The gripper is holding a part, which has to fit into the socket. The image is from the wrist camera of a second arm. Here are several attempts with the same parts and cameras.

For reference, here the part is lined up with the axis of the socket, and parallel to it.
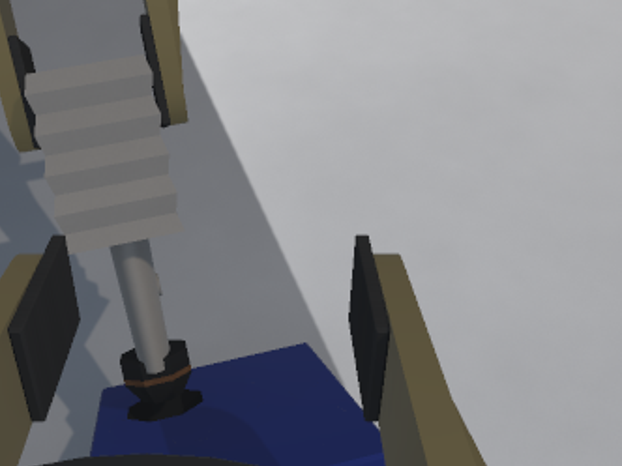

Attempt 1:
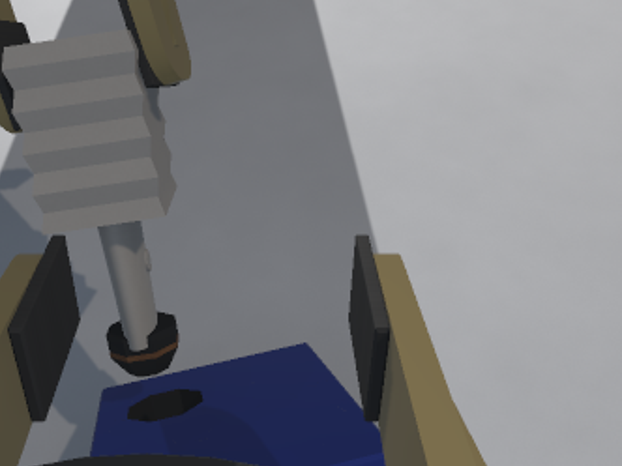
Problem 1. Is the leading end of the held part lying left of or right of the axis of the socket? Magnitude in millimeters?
Left, 2 mm

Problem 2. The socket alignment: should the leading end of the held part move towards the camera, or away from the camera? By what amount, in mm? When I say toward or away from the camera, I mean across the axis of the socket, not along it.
Towards, 3 mm

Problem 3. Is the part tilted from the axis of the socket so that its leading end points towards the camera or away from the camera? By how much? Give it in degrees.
Away, 7 degrees

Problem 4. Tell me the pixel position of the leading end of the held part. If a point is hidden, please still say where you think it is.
(149, 367)

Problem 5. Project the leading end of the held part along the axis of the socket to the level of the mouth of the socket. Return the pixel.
(157, 403)

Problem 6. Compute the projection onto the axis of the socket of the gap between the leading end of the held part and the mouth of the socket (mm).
11 mm

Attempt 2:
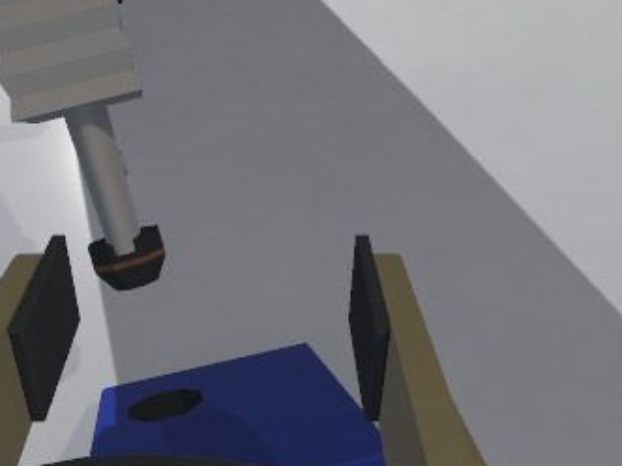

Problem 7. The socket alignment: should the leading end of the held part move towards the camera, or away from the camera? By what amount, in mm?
Away, 6 mm

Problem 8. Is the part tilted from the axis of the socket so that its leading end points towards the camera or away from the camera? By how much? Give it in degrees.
Away, 2 degrees

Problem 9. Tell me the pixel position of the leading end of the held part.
(137, 283)

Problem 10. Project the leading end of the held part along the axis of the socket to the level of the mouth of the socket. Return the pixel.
(166, 412)

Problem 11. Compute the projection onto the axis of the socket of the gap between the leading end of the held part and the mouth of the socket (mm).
37 mm

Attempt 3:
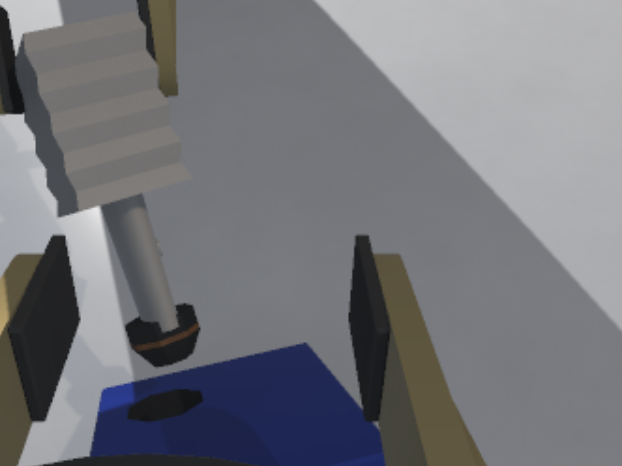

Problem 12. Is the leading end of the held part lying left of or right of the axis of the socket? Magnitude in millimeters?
Right, 5 mm

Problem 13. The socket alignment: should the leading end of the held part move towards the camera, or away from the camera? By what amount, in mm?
0 mm

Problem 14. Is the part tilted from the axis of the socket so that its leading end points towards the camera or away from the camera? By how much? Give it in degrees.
Towards, 3 degrees

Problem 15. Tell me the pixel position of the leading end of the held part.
(172, 358)

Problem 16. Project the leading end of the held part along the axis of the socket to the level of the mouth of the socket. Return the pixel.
(181, 400)

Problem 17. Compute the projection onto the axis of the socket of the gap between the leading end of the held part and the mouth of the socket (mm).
13 mm

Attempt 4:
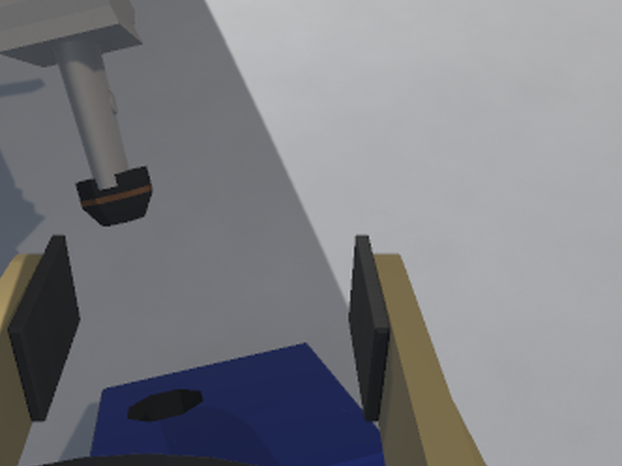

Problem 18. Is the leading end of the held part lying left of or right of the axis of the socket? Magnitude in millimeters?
0 mm

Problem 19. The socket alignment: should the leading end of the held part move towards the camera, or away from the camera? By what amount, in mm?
Towards, 3 mm

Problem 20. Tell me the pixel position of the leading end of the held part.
(124, 221)

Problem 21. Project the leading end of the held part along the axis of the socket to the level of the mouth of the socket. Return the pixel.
(164, 400)

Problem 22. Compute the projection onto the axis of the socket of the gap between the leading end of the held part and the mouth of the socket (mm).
53 mm

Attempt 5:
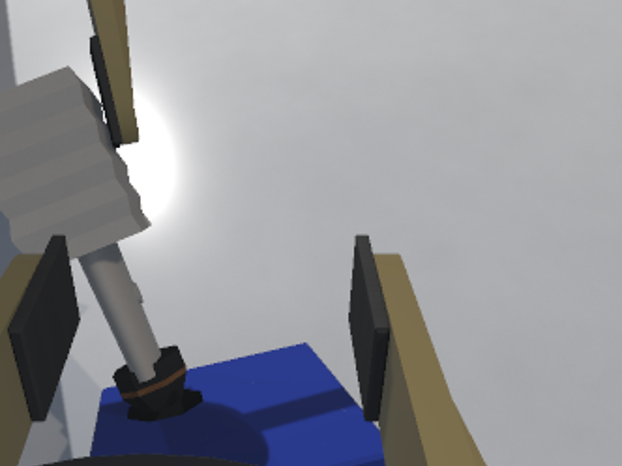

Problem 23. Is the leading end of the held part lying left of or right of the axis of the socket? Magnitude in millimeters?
0 mm

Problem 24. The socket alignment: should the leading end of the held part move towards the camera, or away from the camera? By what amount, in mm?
Away, 3 mm

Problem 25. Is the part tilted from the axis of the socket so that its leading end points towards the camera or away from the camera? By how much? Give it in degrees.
Towards, 5 degrees

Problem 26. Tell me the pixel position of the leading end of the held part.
(163, 403)

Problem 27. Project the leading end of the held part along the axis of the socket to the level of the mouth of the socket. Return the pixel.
(165, 408)

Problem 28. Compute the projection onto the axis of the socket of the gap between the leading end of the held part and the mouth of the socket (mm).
2 mm

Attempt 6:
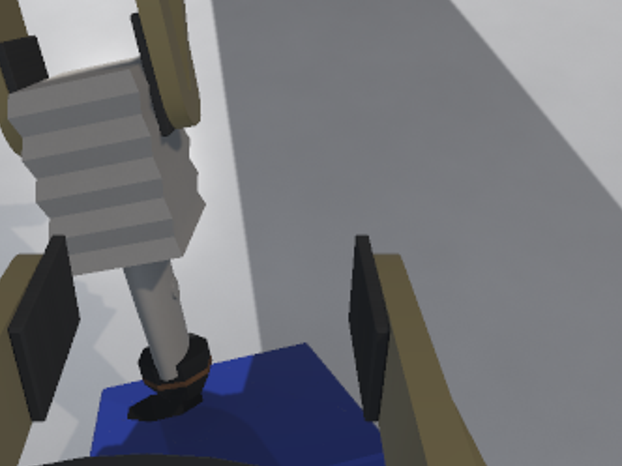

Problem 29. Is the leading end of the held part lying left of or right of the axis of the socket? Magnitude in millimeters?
Right, 6 mm

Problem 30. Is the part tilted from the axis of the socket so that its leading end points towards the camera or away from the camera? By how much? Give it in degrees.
Away, 10 degrees

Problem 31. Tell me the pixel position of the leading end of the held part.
(183, 390)

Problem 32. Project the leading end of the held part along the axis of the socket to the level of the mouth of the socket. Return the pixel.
(186, 400)

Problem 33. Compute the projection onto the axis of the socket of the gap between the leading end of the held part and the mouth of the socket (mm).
3 mm

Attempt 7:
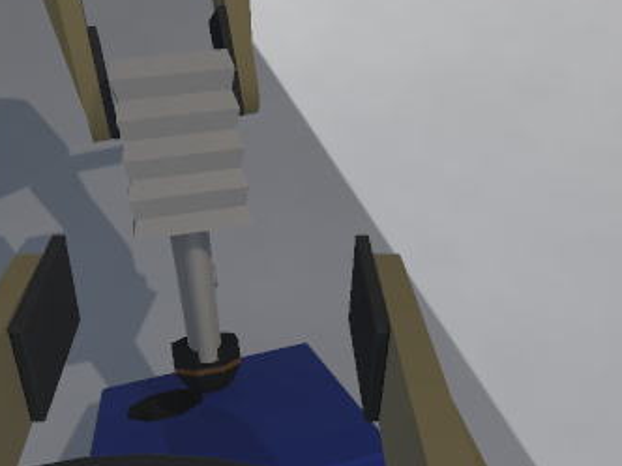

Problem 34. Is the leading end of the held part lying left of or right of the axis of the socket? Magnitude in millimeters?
Right, 13 mm

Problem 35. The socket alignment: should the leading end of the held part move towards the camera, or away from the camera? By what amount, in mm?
0 mm

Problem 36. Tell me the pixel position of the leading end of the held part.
(210, 385)

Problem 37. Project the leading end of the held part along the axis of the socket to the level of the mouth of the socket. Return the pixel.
(211, 392)

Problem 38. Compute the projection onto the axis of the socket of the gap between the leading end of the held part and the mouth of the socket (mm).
2 mm
